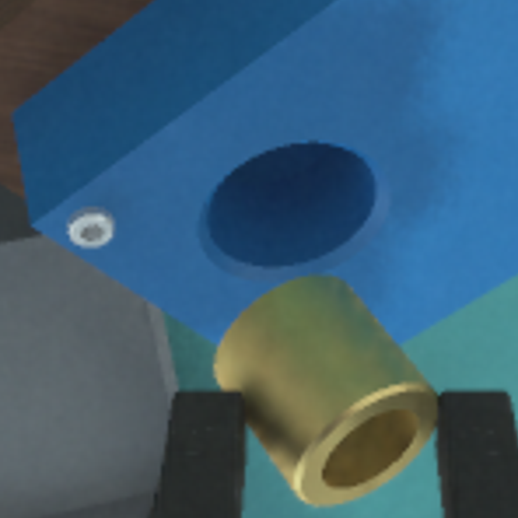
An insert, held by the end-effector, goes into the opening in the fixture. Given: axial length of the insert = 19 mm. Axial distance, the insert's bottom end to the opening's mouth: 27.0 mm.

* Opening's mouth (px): (295, 216)
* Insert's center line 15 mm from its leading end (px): (351, 423)
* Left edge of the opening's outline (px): (211, 242)
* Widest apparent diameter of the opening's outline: 175 px
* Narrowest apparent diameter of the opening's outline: 117 px
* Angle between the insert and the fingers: 35.5°
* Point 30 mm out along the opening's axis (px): (349, 387)
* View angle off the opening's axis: 48.7°
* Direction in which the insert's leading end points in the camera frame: [-0.52, -0.71, 0.48]
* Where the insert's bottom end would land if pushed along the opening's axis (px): (239, 179)
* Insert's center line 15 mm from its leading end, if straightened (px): (315, 438)

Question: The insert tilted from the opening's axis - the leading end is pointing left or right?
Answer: Left

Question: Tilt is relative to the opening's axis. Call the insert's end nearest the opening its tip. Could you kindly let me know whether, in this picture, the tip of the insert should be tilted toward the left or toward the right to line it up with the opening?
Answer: The tip should be tilted toward the right.

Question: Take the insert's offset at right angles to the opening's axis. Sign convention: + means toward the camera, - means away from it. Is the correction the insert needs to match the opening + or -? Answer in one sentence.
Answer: The correction is -.
